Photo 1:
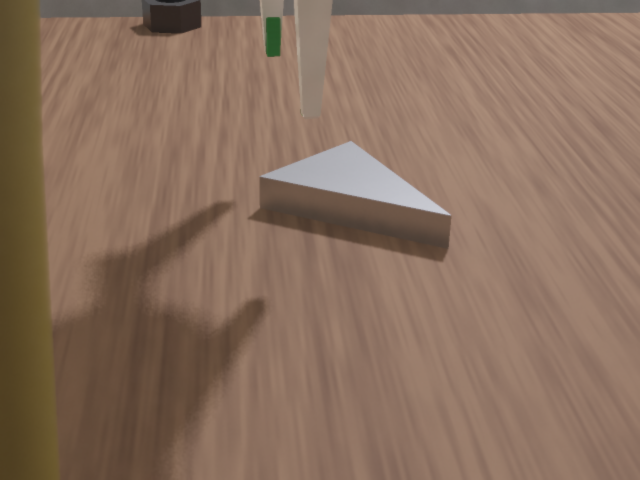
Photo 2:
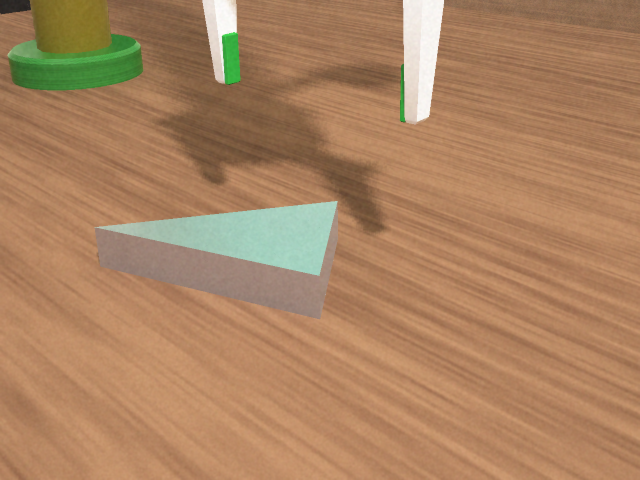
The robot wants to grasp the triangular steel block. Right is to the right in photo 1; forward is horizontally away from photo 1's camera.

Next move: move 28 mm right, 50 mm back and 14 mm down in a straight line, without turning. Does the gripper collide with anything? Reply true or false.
false
